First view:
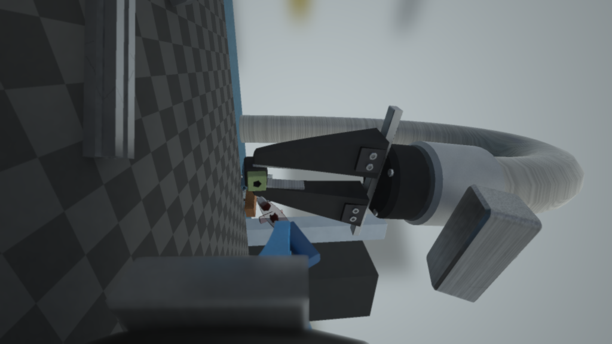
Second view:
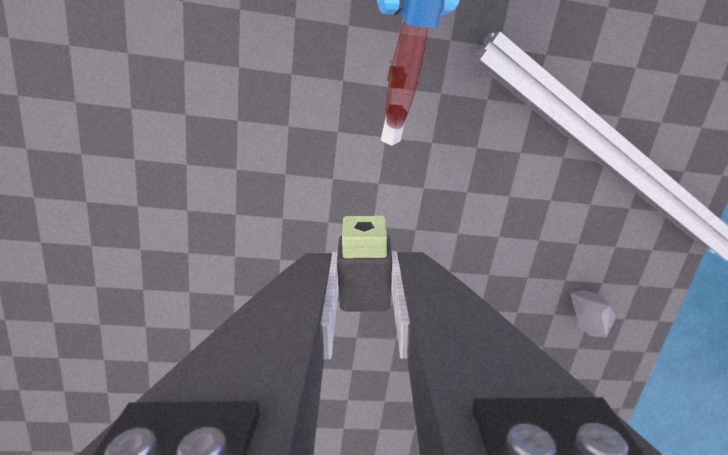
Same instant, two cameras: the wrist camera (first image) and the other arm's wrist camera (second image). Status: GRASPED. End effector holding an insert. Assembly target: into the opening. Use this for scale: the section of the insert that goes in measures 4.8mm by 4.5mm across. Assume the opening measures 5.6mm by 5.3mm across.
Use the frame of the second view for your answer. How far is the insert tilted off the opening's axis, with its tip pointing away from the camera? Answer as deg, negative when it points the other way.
18
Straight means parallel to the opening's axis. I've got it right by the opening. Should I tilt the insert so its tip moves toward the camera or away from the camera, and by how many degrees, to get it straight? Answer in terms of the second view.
Tip toward the camera, 18°
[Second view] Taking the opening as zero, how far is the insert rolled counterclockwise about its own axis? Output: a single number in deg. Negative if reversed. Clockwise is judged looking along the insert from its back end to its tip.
8
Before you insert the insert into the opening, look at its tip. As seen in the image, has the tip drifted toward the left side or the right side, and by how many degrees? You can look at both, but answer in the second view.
The left side, 9 degrees
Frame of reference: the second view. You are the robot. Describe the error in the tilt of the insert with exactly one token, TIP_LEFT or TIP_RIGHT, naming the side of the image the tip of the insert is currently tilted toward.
TIP_LEFT
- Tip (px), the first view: (260, 200)
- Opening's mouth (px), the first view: (257, 184)
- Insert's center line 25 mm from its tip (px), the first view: (282, 225)
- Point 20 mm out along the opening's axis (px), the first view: (259, 204)
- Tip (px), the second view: (389, 139)
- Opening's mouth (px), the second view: (364, 226)
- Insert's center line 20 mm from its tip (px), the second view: (408, 60)
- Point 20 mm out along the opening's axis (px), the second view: (363, 155)
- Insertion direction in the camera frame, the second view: [0.01, 0.86, 0.51]
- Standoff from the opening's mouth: 23.9 mm
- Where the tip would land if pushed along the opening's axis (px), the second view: (388, 225)
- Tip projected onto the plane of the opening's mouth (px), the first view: (257, 175)
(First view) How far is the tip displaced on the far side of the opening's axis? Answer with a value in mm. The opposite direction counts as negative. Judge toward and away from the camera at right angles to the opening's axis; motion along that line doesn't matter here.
-6.3
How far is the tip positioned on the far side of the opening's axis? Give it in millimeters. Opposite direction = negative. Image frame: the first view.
-6.3
